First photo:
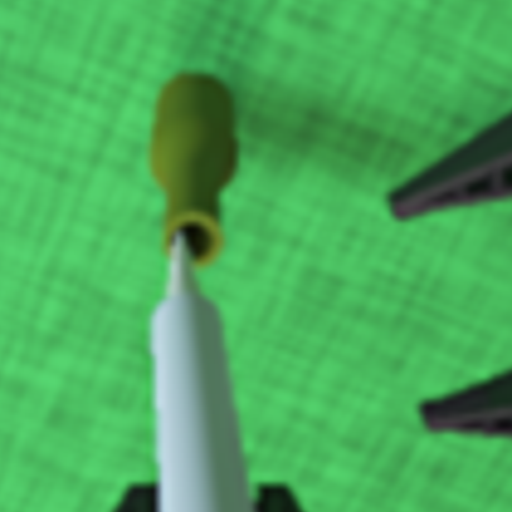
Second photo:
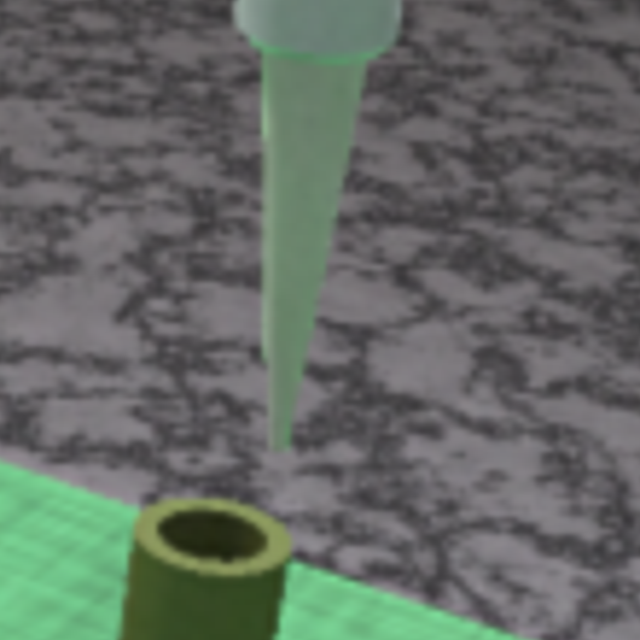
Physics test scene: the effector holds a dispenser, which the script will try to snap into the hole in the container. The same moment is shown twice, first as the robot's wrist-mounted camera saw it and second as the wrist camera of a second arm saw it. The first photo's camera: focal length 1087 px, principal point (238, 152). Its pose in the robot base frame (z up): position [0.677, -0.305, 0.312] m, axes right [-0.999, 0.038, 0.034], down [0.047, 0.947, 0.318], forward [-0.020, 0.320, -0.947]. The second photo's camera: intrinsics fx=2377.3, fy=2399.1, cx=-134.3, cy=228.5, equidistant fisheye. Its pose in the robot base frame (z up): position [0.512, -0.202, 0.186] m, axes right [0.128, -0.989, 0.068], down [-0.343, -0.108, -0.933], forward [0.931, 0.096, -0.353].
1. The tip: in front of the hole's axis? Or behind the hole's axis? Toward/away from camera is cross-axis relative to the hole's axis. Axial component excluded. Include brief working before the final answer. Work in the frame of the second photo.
The second photo: tip at (276, 446), hole at (212, 535)
The first photo: tip at (179, 236), hole at (192, 241)
Let g be the gap along the axis, d the offset away from the second photo's camera, and s the offset to the right in the second photo
s ≈ 4.0 mm
In the second photo it looks 7.7 mm out along the axis: 0.89 g + 0.45 d - 0.01 s = 7.7
In the first photo it looks -2.8 mm across the axis (right is positive): -1.0 d + 0.02 s = -2.8
Solving: g = 7.2 mm, d = 2.9 mm
Final answer: behind

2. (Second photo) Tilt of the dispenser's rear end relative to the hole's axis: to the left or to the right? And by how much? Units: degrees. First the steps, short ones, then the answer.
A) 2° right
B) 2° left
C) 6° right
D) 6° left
Tip at (276, 446)
30 mm back along its center line: (311, 91)
If it were straight, that would be at (327, 85)
The difference has a component of 15.7 px to the left
At about 13.19 px/mm, that's 15.7 / 13.19 = 1.2 mm
Its rear end leans asin(1.2 / 30) = 2° that way, so its tip points to the right
Final answer: B

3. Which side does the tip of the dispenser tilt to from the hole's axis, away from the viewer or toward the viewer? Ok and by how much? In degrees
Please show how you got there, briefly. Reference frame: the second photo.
Tip at (276, 446)
30 mm back along its center line: (311, 91)
If it were straight, that would be at (327, 85)
The difference has a component of 7.1 px toward the viewer
At about 3.73 px/mm, that's 7.1 / 3.73 = 1.9 mm
Its rear end leans asin(1.9 / 30) = 4° that way, so its tip points away from the viewer
Final answer: 4° away
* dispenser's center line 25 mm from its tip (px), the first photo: (185, 295)
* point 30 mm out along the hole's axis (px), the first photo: (191, 305)
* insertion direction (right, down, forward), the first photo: [-0.03, -0.32, 0.95]
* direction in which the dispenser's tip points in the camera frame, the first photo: [-0.10, -0.36, 0.93]
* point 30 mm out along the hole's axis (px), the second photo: (261, 180)
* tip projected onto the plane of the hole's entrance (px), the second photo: (264, 526)
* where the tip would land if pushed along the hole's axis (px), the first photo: (179, 223)
